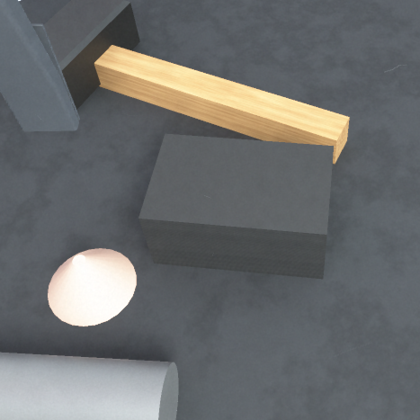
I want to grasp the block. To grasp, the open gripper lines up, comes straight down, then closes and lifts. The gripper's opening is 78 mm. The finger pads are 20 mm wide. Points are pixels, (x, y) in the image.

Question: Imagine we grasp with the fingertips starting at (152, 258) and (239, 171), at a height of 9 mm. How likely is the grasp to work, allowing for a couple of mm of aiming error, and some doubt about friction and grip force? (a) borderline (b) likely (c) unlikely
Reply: a
